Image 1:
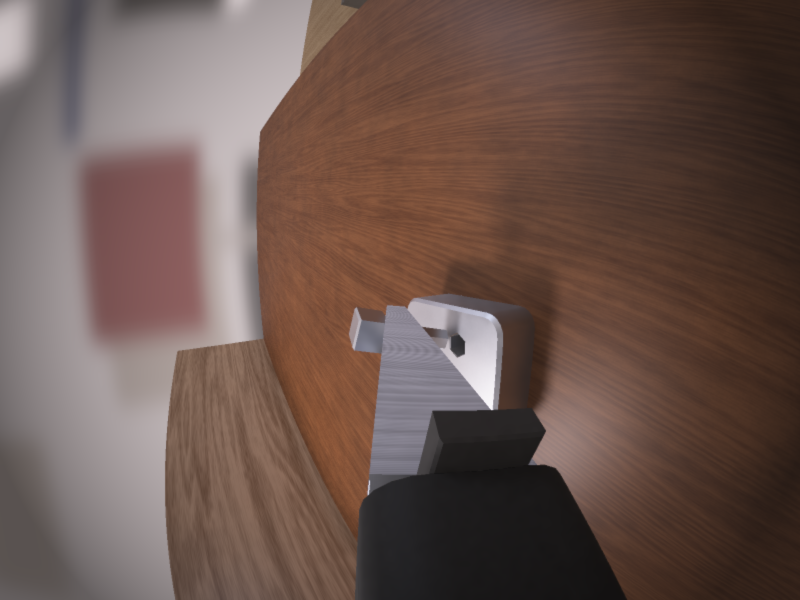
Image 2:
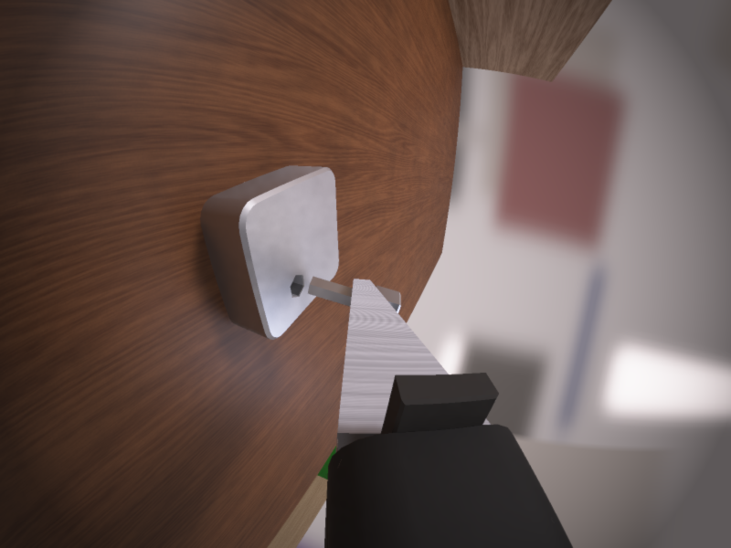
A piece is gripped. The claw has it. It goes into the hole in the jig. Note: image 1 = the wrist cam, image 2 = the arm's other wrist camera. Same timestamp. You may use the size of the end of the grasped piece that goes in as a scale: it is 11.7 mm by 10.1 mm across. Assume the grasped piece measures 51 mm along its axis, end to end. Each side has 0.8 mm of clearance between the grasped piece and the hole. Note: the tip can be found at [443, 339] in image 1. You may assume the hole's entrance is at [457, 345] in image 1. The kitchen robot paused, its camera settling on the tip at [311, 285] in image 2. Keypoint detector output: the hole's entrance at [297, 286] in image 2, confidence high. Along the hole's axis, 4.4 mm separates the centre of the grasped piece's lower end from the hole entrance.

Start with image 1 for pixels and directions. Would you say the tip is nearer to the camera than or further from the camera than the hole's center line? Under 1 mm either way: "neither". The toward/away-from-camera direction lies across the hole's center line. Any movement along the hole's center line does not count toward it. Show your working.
Image 1: tip at [443, 339], hole at [457, 345]
Image 2: tip at [311, 285], hole at [297, 286]
Let g be the gap along the axis, d the offset away from image 1's camera, and s the offset downward in image 1
s ≈ -5.0 mm
In image 1 it looks 6.6 mm out along the axis: 0.77 g + 0.64 d + 0.01 s = 6.6
In image 2 it looks -2.4 mm across the axis (down is positive): -0.89 d - 0.45 s = -2.4
Solving: g = 4.3 mm, d = 5.2 mm
Answer: Further
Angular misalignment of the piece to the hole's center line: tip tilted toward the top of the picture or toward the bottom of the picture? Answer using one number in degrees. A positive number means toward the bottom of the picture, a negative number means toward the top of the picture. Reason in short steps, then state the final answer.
Tip at [443, 339]
50 mm back along its center line: [354, 327]
If it were straight, that would be at [360, 358]
The difference has a component of 31.5 px toward the top of the picture
At about 2.06 px/mm, that's 31.5 / 2.06 = 15.3 mm
Its back end leans asin(15.3 / 50) = 18° that way, so its tip points toward the bottom of the picture
Answer: +18
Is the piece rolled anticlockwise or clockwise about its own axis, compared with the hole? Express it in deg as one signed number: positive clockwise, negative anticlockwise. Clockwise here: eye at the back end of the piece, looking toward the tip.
+14
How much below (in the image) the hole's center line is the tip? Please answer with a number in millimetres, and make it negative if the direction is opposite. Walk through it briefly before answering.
Tip at [443, 339], hole at [457, 345]
Gap along the axis ≈ 4.4 mm
Pushed straight in, it lands at [449, 337]
Its miss has a component of 9.1 px toward the top of the picture
Scale that way ≈ 1.8 px/mm
Offset = 9.1 / 1.8 = 5.1 mm
Answer: -5.1
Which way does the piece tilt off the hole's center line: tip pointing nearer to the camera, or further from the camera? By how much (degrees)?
7 degrees nearer
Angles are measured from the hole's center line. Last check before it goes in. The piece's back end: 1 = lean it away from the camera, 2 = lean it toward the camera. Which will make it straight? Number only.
2
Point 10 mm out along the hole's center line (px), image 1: [443, 349]
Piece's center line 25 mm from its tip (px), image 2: [353, 298]
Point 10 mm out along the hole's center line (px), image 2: [312, 290]
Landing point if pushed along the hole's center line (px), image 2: [304, 283]
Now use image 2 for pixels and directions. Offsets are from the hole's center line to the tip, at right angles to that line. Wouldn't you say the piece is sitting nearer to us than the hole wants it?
No
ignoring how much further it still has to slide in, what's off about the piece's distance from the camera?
it's too far
